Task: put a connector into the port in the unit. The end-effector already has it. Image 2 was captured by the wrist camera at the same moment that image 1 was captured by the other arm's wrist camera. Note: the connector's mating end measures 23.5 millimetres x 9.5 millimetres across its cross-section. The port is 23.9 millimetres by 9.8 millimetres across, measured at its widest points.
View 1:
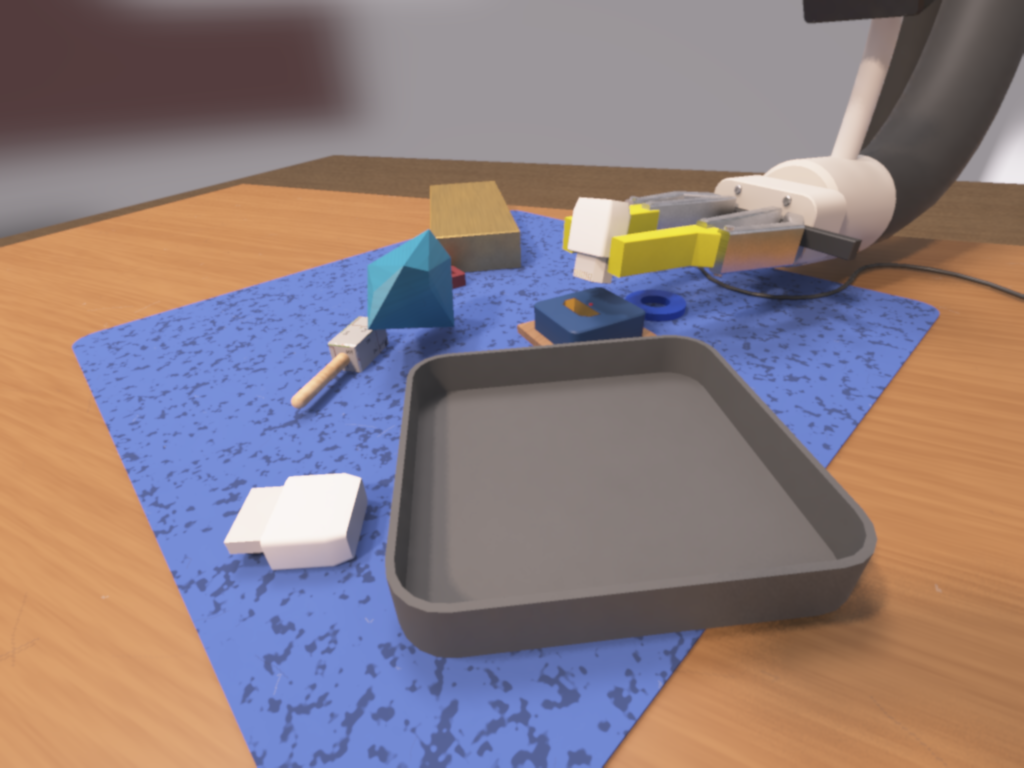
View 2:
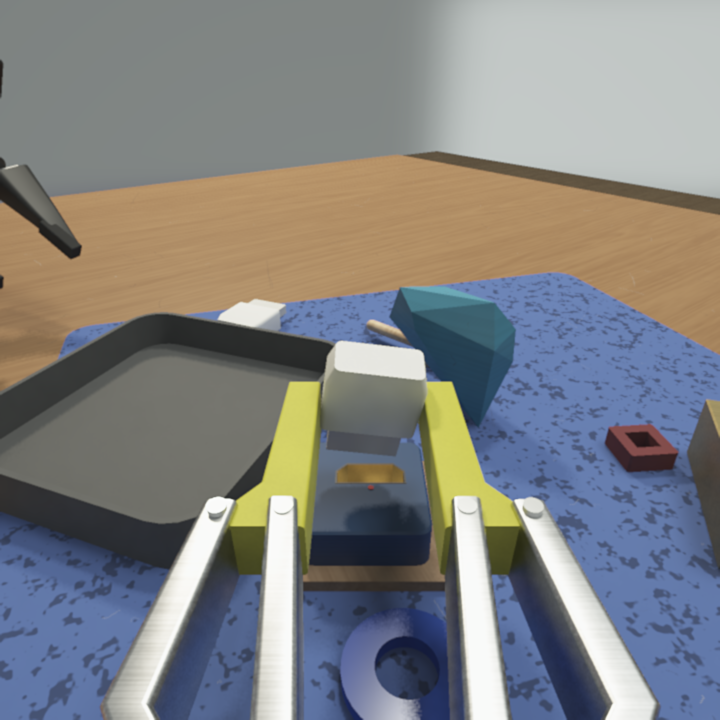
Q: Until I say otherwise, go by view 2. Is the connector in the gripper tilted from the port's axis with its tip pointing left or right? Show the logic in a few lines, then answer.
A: Tip at (361, 442)
30 mm back along its center line: (375, 381)
If it were straight, that would be at (361, 365)
The difference has a component of 14.0 px right
At about 3.25 px/mm, that's 14.0 / 3.25 = 4.3 mm
Its upper end leans asin(4.3 / 30) = 8° that way, so its tip points left
So: left

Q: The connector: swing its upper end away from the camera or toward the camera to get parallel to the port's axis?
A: away

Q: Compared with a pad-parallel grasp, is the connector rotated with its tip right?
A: no

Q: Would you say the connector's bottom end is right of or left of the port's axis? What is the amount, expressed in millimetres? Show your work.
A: Tip at (361, 442), port at (370, 473)
Gap along the axis ≈ 16.7 mm
Pushed straight in, it lands at (361, 479)
Its miss has a component of 9.2 px left
Scale that way ≈ 2.79 px/mm
Offset = 9.2 / 2.79 = 3.3 mm
So: left, 3.3 mm

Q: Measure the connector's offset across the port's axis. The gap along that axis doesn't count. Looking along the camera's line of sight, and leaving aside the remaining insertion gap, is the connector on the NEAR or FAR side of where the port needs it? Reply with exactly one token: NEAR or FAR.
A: NEAR

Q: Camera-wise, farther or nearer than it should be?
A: Nearer

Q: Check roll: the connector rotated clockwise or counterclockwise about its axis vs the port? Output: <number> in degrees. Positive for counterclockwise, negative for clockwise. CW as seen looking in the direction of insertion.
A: 0
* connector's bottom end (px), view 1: (589, 279)
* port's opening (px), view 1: (579, 307)
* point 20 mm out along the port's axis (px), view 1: (580, 272)
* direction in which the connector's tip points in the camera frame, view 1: [-0.12, 0.93, 0.34]
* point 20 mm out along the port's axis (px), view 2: (370, 428)
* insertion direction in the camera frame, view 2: [0.00, 0.88, 0.48]
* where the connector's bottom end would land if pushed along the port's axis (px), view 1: (587, 308)

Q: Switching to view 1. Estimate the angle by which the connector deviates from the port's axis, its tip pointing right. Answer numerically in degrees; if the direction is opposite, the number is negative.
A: -7

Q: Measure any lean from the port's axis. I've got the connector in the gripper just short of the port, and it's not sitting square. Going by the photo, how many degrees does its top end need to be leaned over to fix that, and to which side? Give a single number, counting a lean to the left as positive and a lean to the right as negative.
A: 7°

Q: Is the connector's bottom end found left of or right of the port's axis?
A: right

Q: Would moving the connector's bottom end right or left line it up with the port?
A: left

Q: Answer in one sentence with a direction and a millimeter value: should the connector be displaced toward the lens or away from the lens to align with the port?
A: It should be displaced 0.7 mm away from the lens.

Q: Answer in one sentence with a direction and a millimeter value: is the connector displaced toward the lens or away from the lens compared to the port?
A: It is displaced 0.7 mm toward the lens.
